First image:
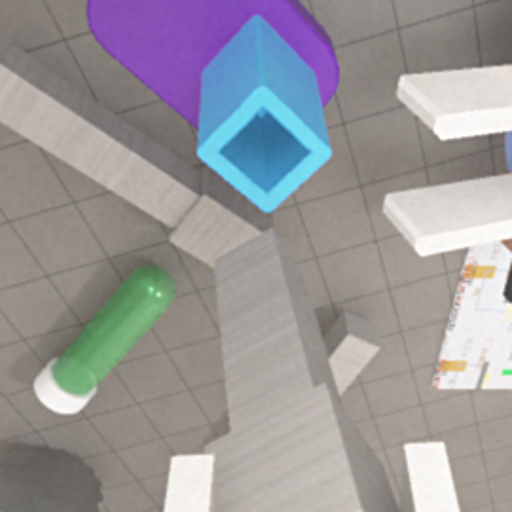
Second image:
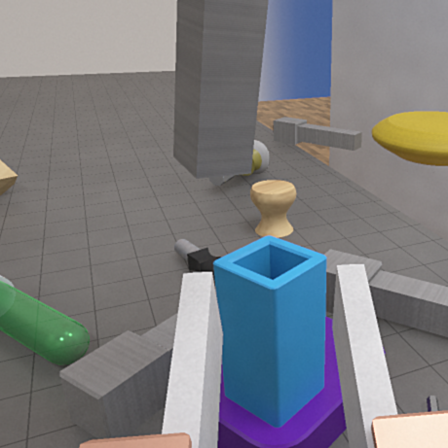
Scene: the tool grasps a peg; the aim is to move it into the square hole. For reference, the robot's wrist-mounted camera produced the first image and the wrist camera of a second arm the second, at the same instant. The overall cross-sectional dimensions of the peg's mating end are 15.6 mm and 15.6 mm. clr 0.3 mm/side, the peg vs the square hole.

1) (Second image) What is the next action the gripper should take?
Tilt the peg's rear end 8° left and 4° away from the camera, pivoting on its tip. Twist it 17° counterclockwise, as seen from its rear end. Move the peg 14.9 mm right and 3.2 mm towards the camera. Then slide it straight in.
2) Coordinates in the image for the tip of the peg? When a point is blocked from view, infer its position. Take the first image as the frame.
(260, 270)
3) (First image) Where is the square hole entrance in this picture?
(265, 154)
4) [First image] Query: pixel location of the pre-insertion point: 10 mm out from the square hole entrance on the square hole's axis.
(266, 173)
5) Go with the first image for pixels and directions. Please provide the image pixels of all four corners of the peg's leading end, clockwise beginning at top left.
(213, 260), (271, 227), (304, 279), (249, 309)
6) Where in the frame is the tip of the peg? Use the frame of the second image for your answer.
(211, 165)
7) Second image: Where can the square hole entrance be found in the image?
(270, 258)
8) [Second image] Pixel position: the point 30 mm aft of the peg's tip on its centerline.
(219, 50)
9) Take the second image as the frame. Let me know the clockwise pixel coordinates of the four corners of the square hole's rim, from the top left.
(231, 260), (269, 242), (309, 256), (272, 278)
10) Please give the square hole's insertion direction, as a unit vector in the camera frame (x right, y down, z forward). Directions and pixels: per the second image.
[-0.02, 0.91, 0.42]
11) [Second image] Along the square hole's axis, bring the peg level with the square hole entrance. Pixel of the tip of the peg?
(219, 257)
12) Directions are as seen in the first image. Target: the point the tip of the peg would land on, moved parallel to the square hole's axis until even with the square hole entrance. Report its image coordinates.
(256, 207)
